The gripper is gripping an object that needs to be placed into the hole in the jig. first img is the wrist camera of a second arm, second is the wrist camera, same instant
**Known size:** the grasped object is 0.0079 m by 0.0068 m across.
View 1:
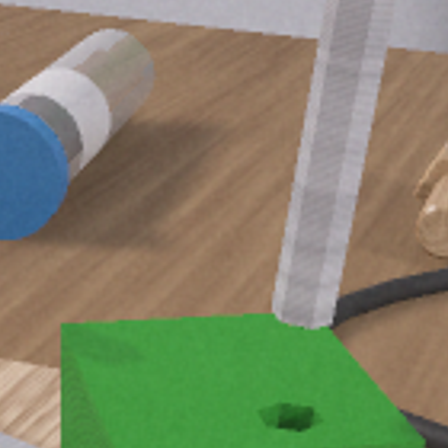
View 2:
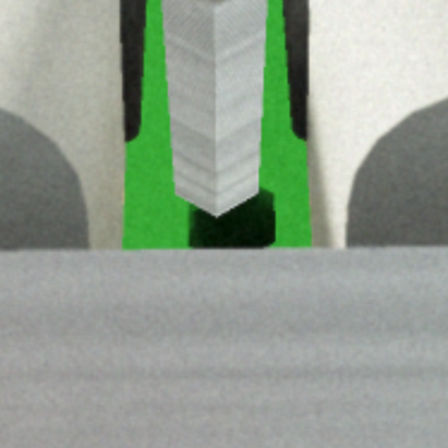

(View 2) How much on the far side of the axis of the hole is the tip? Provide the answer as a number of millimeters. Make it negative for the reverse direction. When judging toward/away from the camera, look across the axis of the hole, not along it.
-1.0
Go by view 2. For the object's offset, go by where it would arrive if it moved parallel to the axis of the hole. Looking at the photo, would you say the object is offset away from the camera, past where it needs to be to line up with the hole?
No
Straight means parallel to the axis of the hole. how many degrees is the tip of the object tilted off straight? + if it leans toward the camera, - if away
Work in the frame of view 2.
-3°
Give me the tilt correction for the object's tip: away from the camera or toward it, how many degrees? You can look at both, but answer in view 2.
Toward the camera, 3°
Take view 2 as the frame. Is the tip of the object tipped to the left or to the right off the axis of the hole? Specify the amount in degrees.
5° left
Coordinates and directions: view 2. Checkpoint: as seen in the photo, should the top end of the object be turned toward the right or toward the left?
left
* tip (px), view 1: [301, 317]
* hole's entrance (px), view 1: [290, 416]
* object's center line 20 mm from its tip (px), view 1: [330, 160]
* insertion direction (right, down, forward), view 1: [-0.05, 0.88, 0.46]
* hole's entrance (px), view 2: [231, 219]
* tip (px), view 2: [216, 171]
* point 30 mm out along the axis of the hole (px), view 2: [194, 80]
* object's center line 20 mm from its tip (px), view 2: [215, 76]
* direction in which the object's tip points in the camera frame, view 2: [0.01, 0.50, 0.87]
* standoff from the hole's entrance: 14.2 mm
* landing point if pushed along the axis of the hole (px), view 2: [232, 230]
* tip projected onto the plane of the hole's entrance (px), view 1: [293, 420]
